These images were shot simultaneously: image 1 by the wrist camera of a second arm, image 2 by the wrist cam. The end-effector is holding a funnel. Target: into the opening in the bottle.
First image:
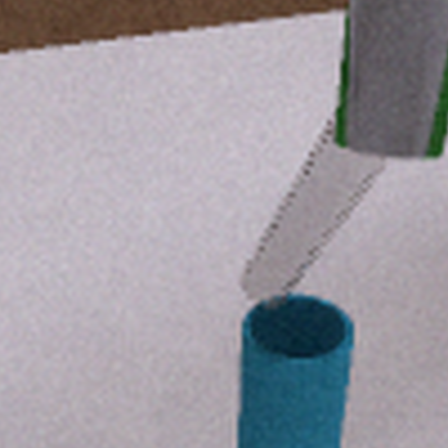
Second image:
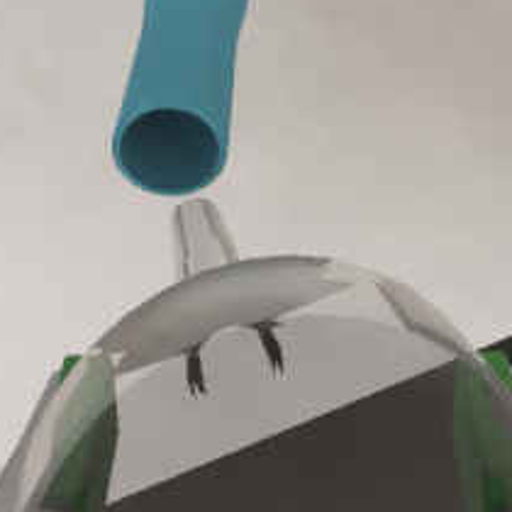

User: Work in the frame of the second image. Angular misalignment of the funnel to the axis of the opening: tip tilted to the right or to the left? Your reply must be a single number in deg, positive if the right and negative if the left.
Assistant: -7

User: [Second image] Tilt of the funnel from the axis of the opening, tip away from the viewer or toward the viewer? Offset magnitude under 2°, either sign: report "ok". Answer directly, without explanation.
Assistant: Away

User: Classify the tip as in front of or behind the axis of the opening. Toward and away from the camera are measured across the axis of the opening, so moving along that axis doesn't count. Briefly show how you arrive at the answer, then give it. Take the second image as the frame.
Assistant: The second image: tip at [195, 224], opening at [169, 150]
The first image: tip at [264, 285], opening at [297, 327]
Let g be the gap along the axis, d the offset away from the second image's camera, and s the offset to the right in the second image
s ≈ 6.0 mm
In the second image it looks 10.6 mm out along the axis: 0.6 g + 0.8 d - 0.02 s = 10.6
In the first image it looks -6.1 mm across the axis (right is positive): -0.94 d - 0.34 s = -6.1
Solving: g = 12.1 mm, d = 4.3 mm
=> Behind
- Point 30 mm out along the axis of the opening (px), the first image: [309, 181]
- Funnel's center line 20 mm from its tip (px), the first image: [311, 212]
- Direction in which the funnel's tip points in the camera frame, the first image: [-0.22, 0.49, 0.84]
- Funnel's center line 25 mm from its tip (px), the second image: [212, 285]
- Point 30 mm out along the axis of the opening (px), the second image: [146, 283]
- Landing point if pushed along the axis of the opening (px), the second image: [201, 176]
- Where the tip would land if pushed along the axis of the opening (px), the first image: [261, 339]

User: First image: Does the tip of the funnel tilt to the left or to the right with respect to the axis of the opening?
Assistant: Left

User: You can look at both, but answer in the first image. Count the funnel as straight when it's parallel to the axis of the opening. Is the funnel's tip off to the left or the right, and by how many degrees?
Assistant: The left, 20°
